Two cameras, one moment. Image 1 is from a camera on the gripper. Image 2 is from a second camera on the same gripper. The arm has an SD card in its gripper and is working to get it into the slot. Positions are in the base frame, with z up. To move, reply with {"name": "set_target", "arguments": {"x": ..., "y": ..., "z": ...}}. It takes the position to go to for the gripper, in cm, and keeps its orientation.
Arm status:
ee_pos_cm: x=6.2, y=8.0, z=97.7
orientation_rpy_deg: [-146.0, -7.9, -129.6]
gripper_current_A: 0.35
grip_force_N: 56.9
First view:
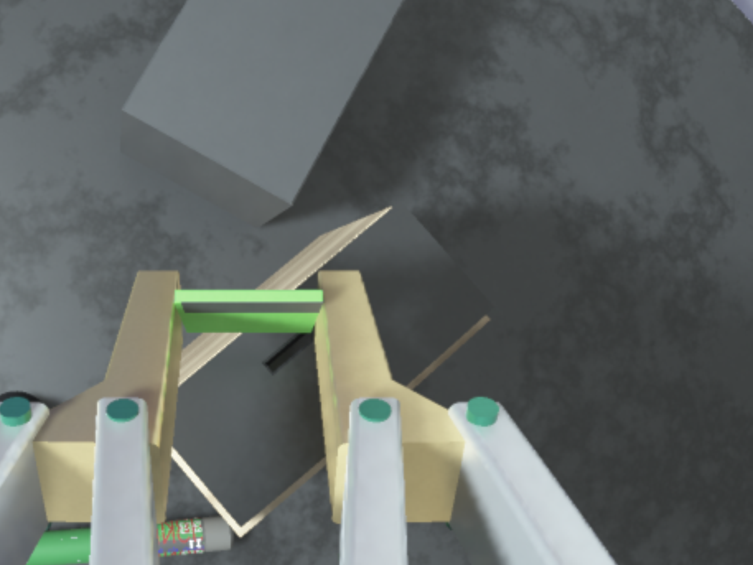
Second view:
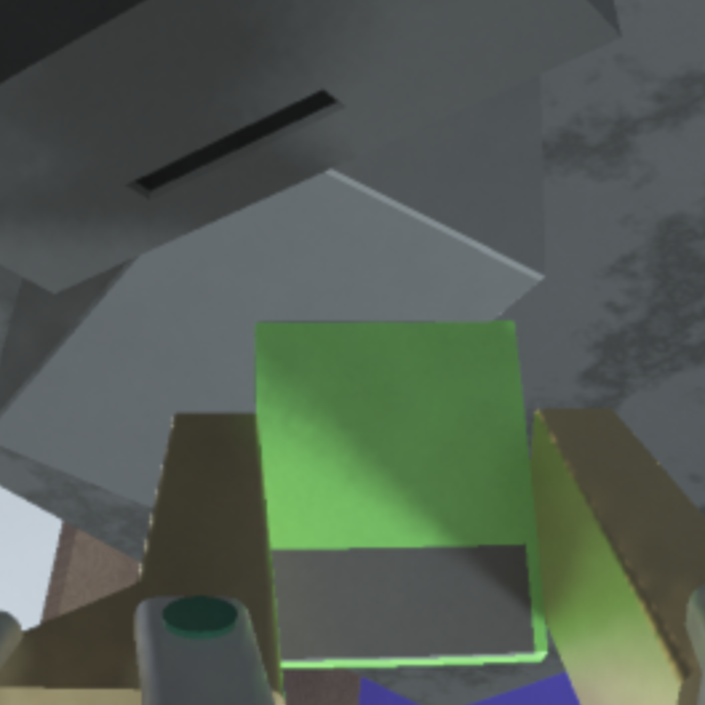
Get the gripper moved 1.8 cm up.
{"name": "set_target", "arguments": {"x": 6.2, "y": 8.0, "z": 99.5}}
